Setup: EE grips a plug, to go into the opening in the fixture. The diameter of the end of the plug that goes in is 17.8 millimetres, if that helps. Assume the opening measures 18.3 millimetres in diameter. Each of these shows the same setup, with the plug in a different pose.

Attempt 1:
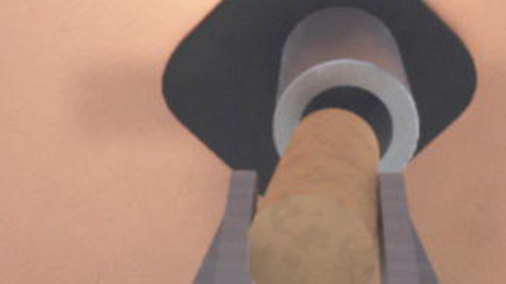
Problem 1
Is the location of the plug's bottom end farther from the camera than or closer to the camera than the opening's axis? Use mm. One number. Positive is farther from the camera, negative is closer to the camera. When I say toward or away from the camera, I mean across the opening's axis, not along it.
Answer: 0.6
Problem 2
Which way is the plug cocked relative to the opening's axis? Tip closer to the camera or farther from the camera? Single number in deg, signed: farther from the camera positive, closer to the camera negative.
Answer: 1
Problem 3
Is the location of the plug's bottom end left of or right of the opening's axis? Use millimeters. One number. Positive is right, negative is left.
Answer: -2.5
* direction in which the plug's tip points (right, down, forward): [0.13, -0.25, 0.96]

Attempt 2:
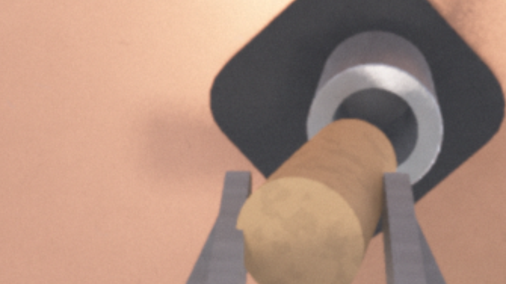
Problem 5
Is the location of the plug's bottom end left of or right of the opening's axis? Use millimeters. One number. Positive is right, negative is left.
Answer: -3.9
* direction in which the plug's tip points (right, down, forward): [0.25, -0.14, 0.96]

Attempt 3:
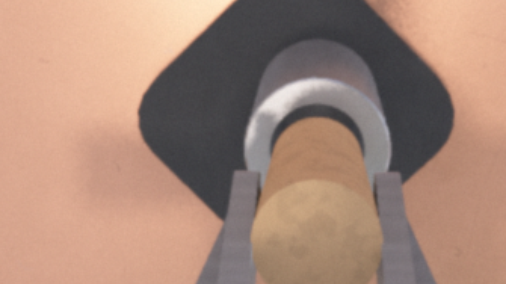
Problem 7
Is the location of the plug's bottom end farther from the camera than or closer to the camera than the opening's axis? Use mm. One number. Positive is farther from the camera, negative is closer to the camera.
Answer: 0.0
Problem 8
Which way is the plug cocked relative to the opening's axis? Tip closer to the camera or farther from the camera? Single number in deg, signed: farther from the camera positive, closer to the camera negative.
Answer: 0
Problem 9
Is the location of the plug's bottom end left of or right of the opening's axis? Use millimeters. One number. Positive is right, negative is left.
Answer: 0.0
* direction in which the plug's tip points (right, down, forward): [0.02, -0.16, 0.99]

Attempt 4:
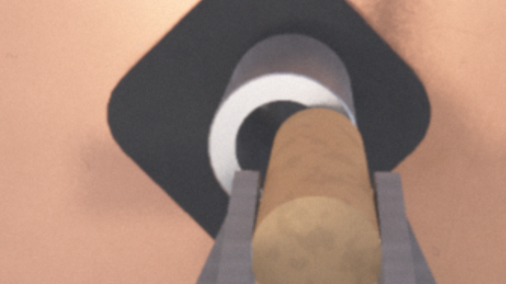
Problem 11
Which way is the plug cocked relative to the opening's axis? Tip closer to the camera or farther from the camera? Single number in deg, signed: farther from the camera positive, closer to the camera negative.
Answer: -6
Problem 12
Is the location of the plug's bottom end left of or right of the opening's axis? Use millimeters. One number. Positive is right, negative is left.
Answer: 6.4
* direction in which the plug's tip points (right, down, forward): [0.03, -0.26, 0.96]
